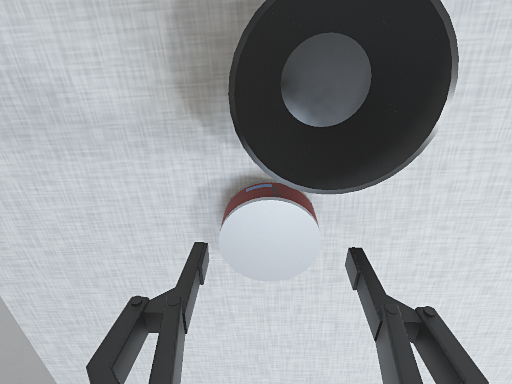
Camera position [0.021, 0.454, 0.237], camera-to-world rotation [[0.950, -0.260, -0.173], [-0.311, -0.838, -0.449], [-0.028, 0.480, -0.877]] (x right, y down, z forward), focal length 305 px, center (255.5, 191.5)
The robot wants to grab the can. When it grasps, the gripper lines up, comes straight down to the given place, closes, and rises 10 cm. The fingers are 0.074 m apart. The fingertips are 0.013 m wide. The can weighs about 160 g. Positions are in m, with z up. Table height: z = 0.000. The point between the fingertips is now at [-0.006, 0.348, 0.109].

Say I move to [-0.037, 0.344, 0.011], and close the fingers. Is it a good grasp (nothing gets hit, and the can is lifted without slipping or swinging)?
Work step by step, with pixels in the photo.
Open fingertips: [195, 188] and [282, 191]
Their height above the table: 0.011 m
Way in: a finger hits the can at [284, 201].
Answer: No

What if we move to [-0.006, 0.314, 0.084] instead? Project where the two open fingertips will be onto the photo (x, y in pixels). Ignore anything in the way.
[234, 265] and [346, 269]

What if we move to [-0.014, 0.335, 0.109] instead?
[204, 272] and [335, 276]

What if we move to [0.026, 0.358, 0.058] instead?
[259, 178] and [373, 182]

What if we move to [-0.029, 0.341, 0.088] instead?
[184, 247] and [303, 251]
